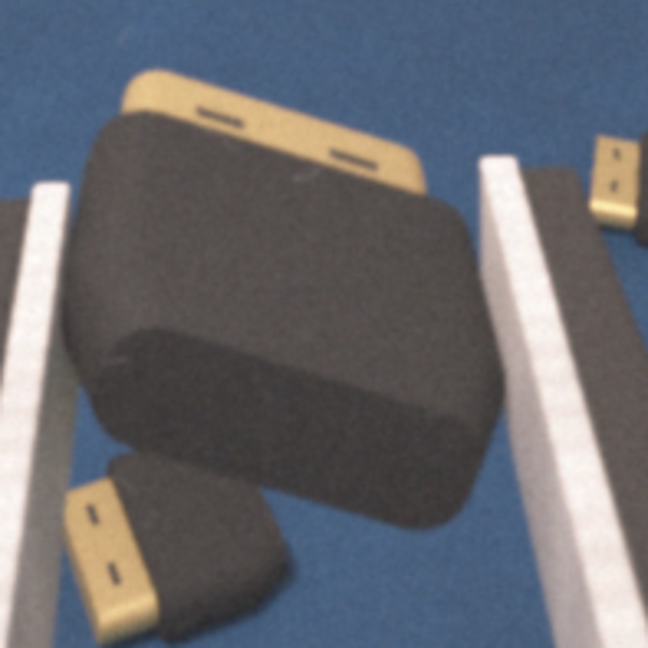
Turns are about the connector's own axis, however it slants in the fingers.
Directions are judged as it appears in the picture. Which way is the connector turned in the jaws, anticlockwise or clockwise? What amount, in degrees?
22 degrees clockwise
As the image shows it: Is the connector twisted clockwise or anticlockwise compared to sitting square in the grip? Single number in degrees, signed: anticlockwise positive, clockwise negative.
-22
